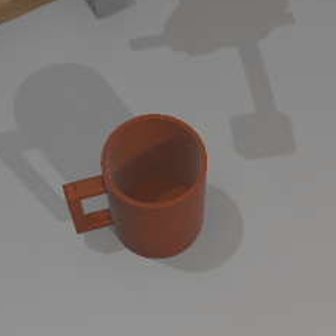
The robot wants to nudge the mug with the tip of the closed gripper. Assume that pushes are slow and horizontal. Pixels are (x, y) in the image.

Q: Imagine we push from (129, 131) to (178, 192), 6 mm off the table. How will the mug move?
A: It slides, and turns clockwise by about 25° (seen from above).
